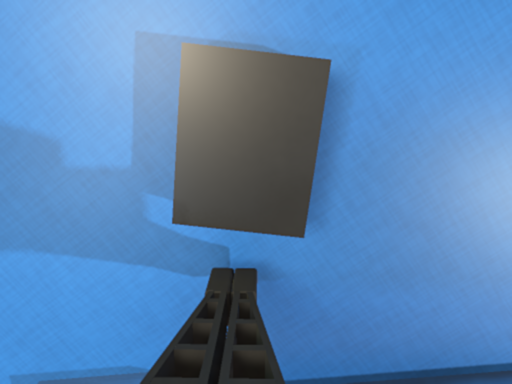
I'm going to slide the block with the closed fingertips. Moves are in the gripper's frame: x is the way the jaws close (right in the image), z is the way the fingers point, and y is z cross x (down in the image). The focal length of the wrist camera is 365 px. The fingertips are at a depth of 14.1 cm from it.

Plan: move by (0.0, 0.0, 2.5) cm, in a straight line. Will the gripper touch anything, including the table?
Yes

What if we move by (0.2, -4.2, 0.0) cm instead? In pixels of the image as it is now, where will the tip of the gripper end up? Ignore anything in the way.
(239, 176)

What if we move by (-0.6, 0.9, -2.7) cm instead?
(210, 350)
